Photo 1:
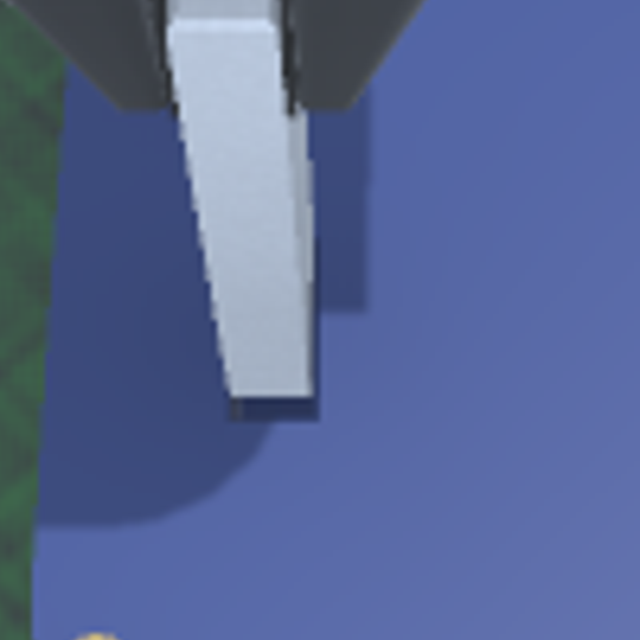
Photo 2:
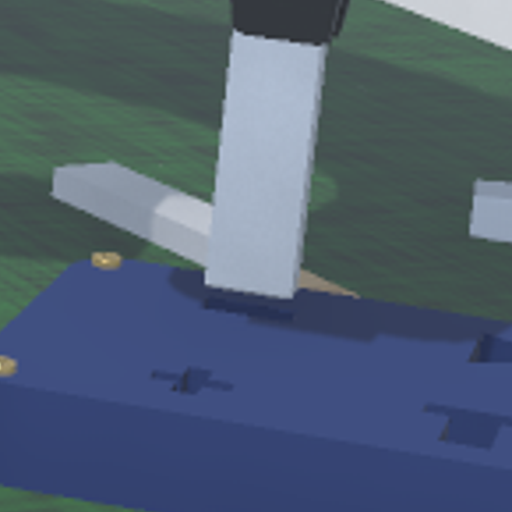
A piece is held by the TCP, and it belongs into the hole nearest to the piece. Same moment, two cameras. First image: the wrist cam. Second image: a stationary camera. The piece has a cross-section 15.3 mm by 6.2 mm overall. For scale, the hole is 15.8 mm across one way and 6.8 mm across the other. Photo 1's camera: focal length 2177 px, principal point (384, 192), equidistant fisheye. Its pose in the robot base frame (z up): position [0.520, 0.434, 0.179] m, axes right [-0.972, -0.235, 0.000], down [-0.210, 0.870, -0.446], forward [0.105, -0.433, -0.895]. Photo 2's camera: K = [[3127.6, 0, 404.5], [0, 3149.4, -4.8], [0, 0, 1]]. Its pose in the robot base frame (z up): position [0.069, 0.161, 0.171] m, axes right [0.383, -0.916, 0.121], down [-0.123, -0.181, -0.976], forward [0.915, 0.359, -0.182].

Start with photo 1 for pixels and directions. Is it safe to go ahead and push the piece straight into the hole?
Yes. It's lined up and straight, so push it straight in.
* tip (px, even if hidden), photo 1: (272, 309)
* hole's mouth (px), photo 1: (274, 327)
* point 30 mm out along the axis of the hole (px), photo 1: (254, 156)
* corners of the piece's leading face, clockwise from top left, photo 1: (242, 228), (306, 228), (304, 393), (237, 393)
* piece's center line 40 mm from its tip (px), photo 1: (242, 56)
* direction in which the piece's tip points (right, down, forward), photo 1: [0.00, 0.45, 0.90]
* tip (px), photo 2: (250, 289)
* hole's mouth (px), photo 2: (248, 309)
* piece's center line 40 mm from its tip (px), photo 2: (277, 61)
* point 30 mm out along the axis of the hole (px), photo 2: (268, 140)
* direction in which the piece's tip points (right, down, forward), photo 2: [-0.12, 0.98, 0.18]
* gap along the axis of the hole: 3.7 mm
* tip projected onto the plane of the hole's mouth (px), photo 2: (248, 309)
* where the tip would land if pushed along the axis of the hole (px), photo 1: (274, 327)
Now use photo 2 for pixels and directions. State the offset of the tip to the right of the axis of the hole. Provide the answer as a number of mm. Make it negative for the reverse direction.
0.0
